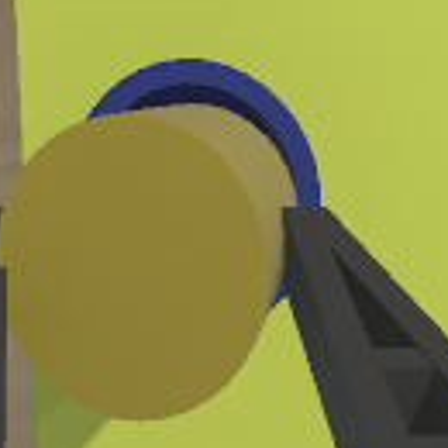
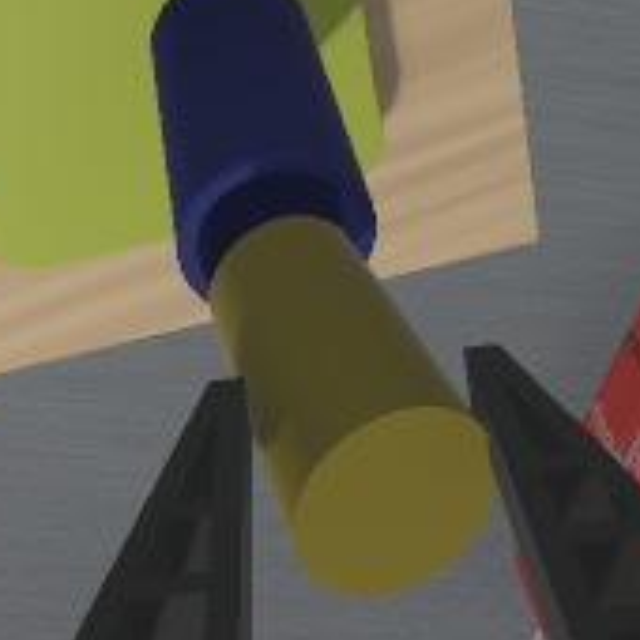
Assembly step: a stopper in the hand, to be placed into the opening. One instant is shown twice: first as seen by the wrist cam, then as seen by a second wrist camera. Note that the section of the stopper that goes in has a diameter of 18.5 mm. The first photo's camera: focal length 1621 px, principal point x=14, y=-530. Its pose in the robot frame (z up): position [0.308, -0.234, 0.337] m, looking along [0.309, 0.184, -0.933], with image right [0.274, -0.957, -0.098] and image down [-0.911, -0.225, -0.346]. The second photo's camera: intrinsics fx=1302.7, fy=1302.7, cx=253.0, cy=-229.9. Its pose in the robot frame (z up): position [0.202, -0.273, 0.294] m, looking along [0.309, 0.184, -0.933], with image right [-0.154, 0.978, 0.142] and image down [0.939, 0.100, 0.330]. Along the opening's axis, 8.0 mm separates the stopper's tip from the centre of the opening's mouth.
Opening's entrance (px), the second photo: x=278, y=240

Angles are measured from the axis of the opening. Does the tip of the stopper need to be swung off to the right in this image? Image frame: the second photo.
Yes.

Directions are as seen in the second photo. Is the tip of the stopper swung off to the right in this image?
No.
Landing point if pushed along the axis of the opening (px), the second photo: x=273, y=236
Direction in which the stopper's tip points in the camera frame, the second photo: [-0.30, -0.26, 0.92]
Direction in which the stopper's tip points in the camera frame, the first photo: [0.26, 0.29, 0.92]
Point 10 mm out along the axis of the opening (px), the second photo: x=292, y=302
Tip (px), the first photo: x=199, y=208
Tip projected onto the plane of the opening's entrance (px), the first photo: x=198, y=201
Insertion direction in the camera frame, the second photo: [-0.14, -0.33, 0.93]
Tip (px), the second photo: x=284, y=284
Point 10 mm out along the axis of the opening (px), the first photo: x=193, y=201
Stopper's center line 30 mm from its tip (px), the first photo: x=131, y=261
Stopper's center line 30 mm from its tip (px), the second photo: x=394, y=496

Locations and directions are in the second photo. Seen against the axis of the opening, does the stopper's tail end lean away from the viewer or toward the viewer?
Toward

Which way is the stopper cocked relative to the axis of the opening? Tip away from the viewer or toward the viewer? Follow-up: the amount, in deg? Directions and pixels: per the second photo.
Away, 2 degrees
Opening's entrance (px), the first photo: x=192, y=193
